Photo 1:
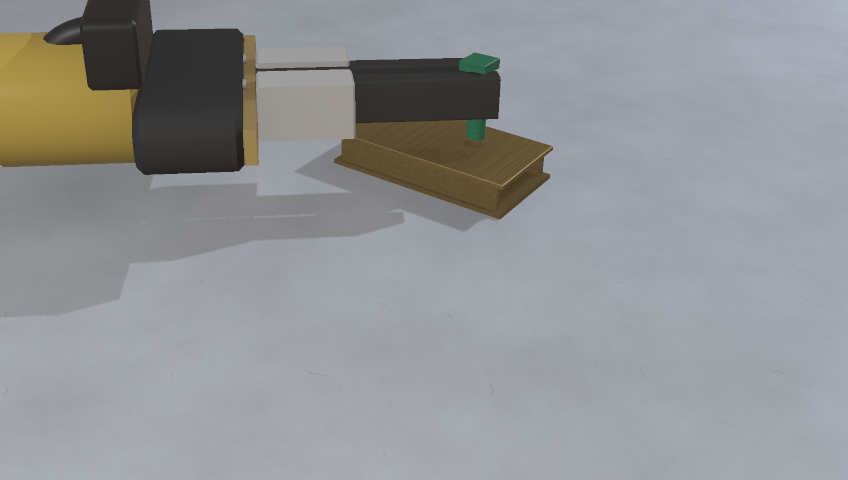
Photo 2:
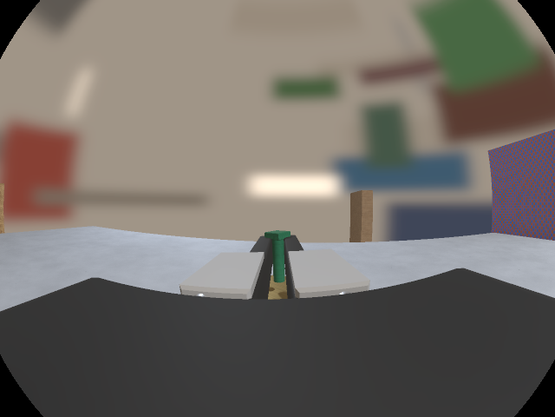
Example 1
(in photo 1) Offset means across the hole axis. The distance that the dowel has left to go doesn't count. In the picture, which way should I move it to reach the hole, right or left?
left

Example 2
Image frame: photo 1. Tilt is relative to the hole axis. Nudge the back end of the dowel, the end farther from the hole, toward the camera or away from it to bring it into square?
Toward the camera

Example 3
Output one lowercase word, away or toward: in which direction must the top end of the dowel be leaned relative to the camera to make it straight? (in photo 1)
toward

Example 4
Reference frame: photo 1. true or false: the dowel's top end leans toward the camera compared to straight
false

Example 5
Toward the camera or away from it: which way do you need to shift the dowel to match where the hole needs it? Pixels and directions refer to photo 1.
Away

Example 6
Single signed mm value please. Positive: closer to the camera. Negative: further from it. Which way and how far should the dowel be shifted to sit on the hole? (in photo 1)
-8.3
